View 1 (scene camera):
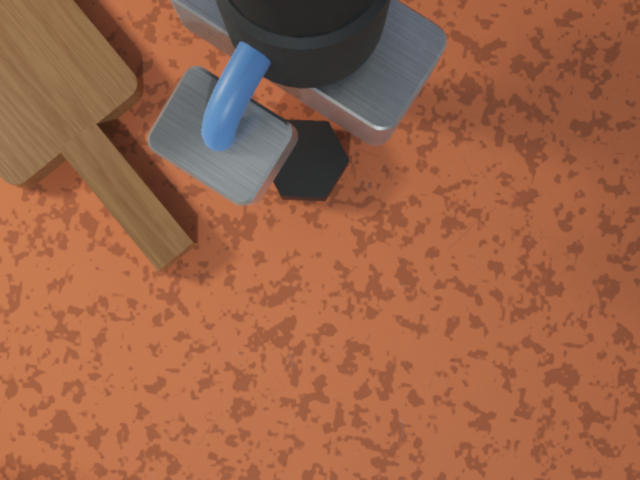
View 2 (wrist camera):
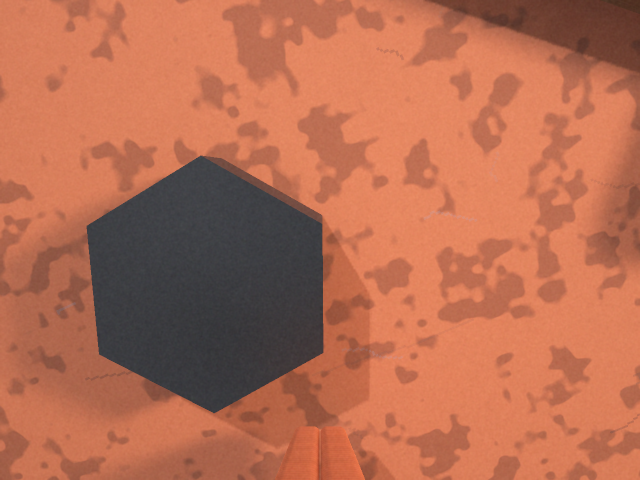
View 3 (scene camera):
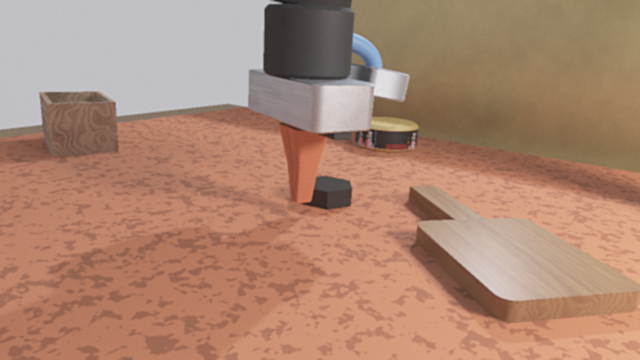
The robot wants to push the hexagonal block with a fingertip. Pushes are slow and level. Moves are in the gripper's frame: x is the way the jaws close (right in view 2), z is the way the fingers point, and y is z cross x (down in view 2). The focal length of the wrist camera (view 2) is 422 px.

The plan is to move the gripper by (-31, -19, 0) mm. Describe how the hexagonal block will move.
It slides, and turns clockwise by about 35° (seen from above).

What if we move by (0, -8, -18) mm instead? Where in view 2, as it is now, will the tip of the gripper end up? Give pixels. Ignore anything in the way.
(319, 479)

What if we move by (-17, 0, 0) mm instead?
(243, 453)
